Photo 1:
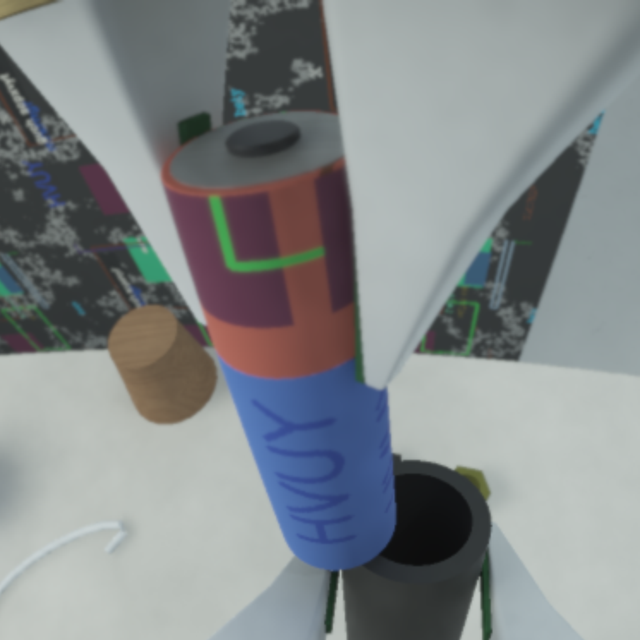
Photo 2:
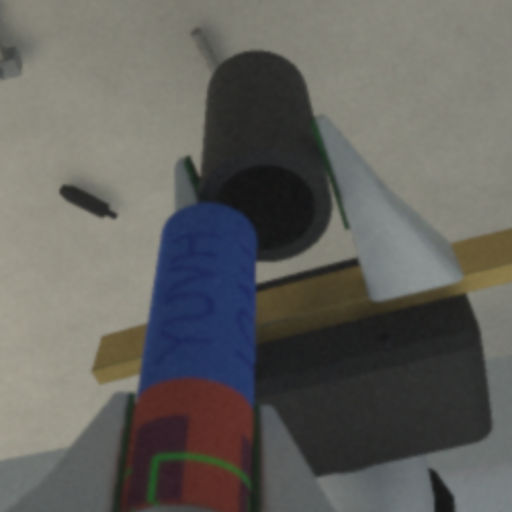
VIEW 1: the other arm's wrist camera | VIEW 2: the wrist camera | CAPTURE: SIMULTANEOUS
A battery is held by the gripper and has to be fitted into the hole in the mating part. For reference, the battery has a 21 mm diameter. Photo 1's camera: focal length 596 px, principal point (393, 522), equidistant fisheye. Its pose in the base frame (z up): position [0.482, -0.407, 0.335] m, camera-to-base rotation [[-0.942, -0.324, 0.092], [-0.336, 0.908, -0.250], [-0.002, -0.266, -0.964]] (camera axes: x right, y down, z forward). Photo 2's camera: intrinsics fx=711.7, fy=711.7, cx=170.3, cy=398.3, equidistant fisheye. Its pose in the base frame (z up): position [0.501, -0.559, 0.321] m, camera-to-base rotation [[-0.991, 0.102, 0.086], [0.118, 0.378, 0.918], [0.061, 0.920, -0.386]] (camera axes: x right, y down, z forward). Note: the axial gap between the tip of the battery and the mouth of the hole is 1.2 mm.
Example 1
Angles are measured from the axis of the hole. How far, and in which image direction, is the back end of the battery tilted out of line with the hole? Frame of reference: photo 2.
2° to the left

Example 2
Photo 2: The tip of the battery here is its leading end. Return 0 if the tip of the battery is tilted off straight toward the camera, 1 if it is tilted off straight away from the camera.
0

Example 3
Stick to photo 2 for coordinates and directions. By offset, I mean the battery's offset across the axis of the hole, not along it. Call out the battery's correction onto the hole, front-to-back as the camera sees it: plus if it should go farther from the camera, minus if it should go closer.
-7 mm

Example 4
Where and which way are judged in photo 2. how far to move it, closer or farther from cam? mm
closer, 7 mm
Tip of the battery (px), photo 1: (338, 519)
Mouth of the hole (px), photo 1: (415, 517)
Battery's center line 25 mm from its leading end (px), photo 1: (319, 432)
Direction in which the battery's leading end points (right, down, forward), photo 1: [0.04, 0.52, 0.86]
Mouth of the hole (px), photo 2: (265, 208)
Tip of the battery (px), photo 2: (208, 239)
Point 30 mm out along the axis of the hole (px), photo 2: (270, 296)
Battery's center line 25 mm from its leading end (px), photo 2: (201, 323)
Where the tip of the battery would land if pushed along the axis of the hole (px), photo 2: (209, 236)
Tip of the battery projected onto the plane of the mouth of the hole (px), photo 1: (338, 523)

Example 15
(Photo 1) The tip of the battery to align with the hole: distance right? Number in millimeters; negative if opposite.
14

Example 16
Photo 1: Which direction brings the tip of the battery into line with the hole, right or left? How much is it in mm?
14 mm right
